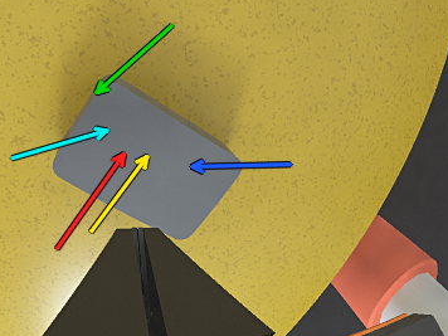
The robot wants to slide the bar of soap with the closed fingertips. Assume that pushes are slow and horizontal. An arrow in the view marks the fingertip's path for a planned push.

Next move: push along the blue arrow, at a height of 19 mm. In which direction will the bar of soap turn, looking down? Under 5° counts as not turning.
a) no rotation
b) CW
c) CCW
a
